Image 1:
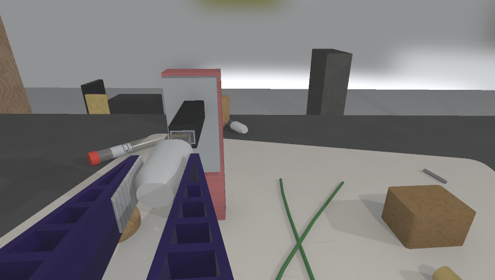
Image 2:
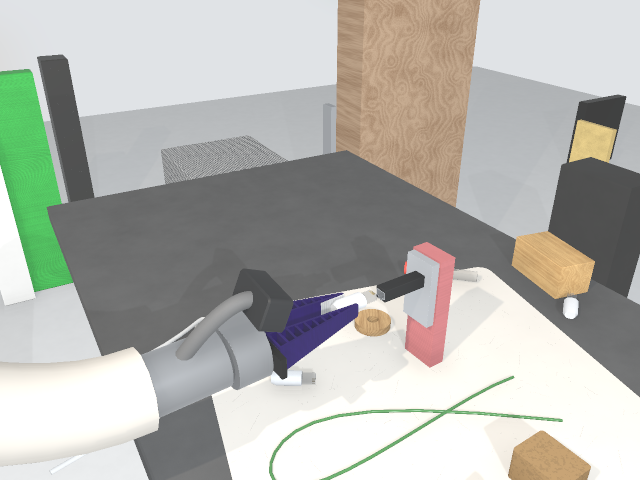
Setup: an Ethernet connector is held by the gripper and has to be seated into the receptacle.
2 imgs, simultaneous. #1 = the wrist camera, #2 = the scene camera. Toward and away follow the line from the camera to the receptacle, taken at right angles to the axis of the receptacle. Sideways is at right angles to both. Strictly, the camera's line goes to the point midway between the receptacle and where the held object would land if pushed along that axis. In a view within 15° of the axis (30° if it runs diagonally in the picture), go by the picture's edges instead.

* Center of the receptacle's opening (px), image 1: [182, 137]
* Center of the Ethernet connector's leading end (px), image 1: [179, 140]
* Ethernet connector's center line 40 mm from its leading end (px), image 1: [160, 182]
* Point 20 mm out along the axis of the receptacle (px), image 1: [176, 153]
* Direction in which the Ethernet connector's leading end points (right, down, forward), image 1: [-0.08, -0.38, 0.92]
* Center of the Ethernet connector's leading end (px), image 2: [373, 294]
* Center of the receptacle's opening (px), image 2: [380, 294]
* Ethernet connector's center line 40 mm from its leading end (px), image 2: [341, 307]
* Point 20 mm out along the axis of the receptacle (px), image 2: [365, 300]
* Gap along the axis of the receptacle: 9.5 mm
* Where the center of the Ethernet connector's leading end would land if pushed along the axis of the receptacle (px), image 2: [380, 291]
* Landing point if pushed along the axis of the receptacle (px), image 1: [182, 133]

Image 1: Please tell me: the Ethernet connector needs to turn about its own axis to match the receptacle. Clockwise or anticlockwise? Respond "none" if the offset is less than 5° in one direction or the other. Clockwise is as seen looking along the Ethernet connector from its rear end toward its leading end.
none

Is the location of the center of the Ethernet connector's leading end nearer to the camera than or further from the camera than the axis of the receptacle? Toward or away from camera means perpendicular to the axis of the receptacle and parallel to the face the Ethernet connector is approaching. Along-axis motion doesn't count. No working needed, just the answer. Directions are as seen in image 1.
Nearer

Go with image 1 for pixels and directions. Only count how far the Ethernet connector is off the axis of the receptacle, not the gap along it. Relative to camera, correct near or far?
Far

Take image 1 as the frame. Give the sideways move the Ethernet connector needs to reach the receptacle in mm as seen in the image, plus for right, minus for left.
+1.0 mm

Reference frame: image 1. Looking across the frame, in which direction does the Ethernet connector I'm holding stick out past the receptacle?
To the left.
